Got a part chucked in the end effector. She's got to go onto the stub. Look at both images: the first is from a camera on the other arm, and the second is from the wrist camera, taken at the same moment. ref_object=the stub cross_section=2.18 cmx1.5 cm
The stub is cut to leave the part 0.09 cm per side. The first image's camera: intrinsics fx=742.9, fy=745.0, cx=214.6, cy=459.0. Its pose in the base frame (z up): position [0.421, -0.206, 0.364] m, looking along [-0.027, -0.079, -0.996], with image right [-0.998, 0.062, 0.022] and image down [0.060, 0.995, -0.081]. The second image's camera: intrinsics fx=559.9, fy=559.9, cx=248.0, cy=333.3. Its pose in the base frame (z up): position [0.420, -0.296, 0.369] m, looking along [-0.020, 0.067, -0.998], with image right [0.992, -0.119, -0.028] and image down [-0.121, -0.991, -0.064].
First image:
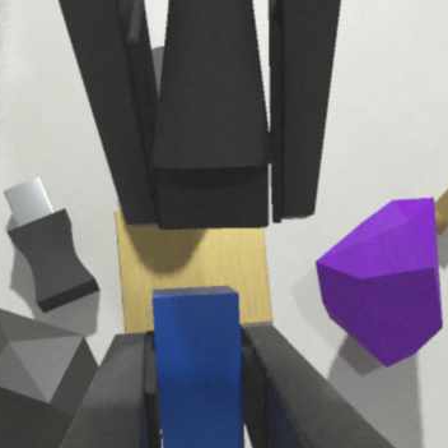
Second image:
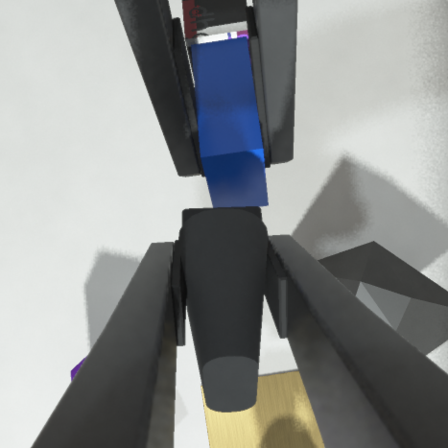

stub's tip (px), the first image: [192, 290]
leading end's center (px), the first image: [217, 219]
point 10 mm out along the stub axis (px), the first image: [189, 234]
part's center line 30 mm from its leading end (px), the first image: [214, 38]
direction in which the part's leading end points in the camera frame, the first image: [0.02, 0.91, 0.42]
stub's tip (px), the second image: [236, 183]
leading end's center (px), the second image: [222, 243]
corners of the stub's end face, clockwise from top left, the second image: [200, 157], [263, 148], [268, 205], [214, 213]
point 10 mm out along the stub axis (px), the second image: [240, 215]
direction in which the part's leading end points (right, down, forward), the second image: [-0.07, -0.83, 0.55]
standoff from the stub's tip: 12.5 mm
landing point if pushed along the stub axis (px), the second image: [218, 204]
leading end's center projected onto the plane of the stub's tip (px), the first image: [221, 286]

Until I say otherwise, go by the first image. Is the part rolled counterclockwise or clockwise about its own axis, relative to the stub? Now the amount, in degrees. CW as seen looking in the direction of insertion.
clockwise, 7°

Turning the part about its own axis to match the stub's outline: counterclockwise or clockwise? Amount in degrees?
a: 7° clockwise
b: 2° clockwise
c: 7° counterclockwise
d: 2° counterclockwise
c

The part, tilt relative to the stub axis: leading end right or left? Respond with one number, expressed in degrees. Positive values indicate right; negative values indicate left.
-1

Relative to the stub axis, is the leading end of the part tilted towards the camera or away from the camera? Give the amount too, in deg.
away, 8°

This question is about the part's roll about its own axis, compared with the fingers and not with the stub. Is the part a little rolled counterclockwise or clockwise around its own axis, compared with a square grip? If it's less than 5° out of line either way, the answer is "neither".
neither

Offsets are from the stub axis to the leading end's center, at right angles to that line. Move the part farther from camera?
No

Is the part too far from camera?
Yes

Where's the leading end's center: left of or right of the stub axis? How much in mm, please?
right, 5.4 mm

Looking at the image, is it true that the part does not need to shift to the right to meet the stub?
Yes

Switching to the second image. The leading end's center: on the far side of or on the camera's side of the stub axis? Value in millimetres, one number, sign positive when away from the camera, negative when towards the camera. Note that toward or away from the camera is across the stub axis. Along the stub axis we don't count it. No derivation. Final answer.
7.8

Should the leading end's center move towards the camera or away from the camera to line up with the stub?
towards
